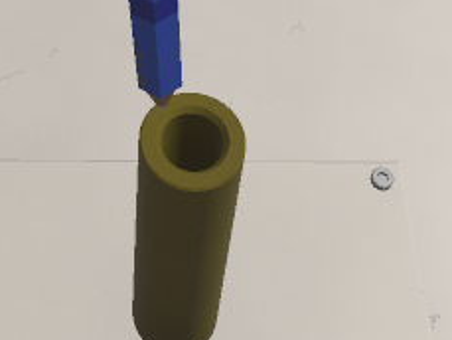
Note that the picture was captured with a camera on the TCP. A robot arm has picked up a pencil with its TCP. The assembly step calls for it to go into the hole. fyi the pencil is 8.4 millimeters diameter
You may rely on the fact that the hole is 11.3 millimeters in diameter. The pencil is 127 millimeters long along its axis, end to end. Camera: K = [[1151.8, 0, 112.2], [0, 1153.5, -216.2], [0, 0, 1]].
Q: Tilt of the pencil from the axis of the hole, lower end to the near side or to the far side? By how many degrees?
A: far side, 5 degrees

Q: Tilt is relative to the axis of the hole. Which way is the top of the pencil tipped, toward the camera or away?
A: toward

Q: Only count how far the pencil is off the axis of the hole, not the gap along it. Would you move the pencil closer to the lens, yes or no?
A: Yes

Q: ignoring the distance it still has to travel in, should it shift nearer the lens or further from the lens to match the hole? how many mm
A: nearer the lens, 1.4 mm

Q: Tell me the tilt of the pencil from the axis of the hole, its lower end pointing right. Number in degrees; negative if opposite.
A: 4

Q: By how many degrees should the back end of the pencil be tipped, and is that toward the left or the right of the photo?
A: 4°, toward the right.

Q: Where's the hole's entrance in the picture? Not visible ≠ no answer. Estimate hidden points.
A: (192, 139)

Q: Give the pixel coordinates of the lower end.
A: (162, 107)

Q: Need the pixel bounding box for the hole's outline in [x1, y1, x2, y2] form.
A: [160, 110, 224, 168]

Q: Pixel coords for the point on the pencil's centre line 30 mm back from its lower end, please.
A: (155, 21)

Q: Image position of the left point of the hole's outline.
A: (160, 135)

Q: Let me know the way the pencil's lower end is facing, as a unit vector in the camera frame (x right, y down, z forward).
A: [0.07, 0.66, 0.75]

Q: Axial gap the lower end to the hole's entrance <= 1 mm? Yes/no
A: no

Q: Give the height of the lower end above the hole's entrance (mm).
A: 7.3 mm

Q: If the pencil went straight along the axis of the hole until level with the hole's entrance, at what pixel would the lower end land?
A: (161, 128)

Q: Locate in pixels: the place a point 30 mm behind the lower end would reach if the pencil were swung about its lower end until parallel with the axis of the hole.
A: (168, 8)
